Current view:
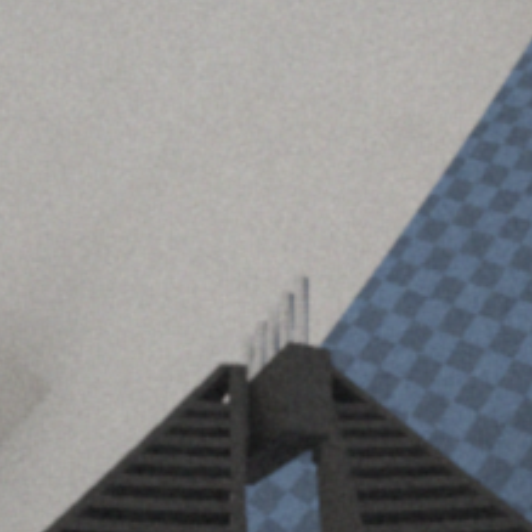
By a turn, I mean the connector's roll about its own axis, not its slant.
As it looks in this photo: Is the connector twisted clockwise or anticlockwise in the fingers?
clockwise
